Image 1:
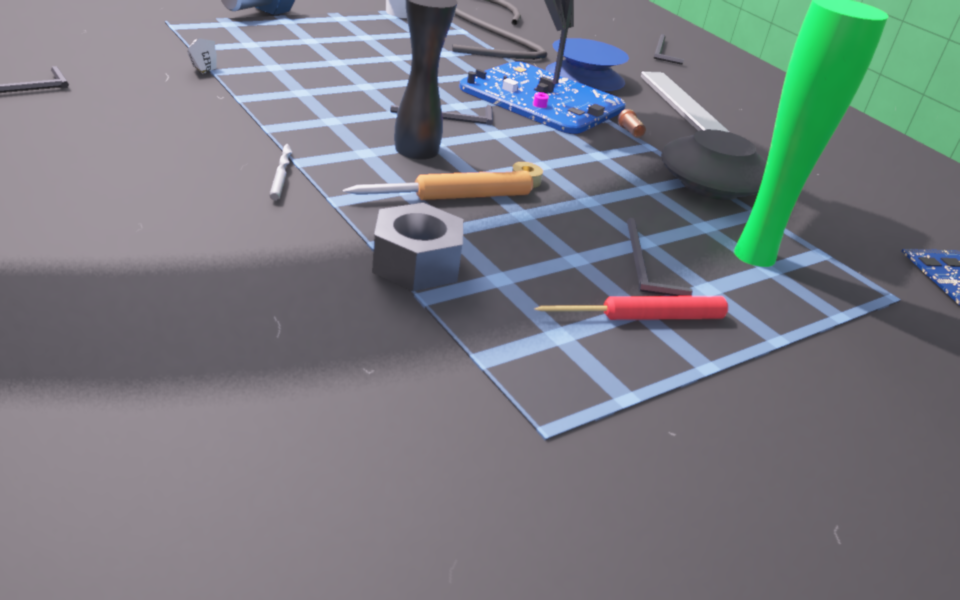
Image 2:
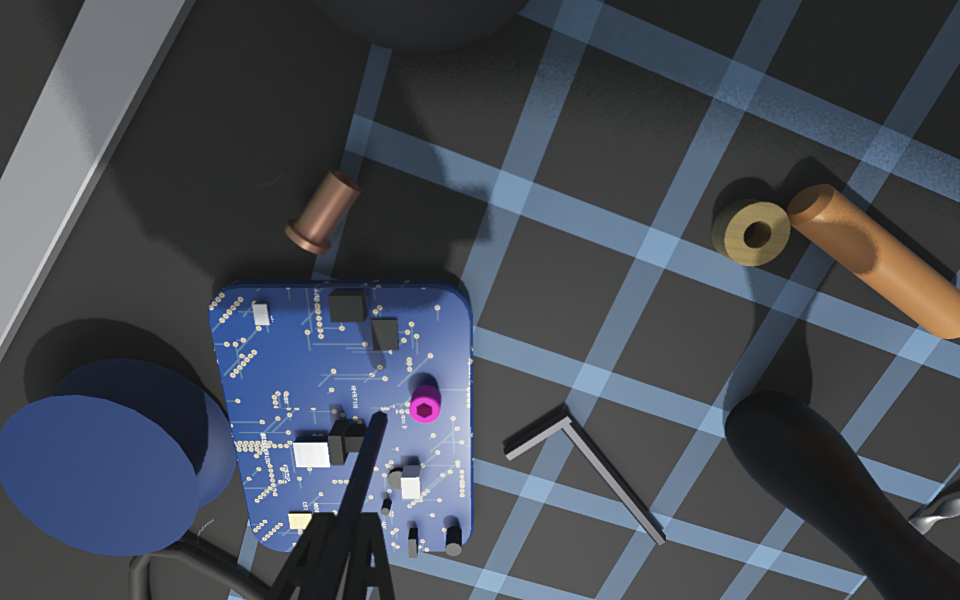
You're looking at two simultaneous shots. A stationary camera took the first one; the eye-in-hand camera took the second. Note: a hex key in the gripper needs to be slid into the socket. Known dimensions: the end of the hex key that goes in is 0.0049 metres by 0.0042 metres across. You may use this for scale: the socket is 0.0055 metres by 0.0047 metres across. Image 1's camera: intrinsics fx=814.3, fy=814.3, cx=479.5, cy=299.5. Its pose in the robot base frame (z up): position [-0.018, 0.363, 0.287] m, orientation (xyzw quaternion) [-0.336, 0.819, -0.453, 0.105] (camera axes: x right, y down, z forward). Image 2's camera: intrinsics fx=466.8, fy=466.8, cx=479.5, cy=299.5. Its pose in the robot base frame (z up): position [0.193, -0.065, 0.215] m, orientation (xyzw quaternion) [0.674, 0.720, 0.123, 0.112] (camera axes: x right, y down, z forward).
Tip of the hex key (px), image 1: [555, 83]
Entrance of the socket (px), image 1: [541, 95]
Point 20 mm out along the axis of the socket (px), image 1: [547, 66]
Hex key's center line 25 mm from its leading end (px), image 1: [561, 46]
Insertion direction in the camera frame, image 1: [-0.13, 0.81, 0.57]
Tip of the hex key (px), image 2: [380, 417]
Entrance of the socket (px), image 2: [424, 410]
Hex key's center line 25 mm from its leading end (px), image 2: [360, 480]
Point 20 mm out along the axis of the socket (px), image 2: [415, 453]
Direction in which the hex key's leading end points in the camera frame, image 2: [-0.01, -0.34, 0.94]
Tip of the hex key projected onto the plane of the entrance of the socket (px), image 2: [384, 404]
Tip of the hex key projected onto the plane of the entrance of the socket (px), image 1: [553, 92]

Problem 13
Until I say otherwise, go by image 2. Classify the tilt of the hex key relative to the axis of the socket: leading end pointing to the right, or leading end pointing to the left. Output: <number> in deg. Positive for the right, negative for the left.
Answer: -1

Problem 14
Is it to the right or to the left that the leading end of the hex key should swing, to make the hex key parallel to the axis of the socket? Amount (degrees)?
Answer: 1 deg right

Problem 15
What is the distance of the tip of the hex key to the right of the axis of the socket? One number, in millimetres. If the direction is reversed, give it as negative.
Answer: -12

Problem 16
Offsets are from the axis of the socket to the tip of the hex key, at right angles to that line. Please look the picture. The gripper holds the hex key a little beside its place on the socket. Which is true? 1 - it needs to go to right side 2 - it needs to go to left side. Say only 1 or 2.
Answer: 1

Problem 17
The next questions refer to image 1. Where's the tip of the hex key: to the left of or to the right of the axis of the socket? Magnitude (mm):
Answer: 7 mm right

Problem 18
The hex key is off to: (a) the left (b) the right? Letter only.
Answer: b
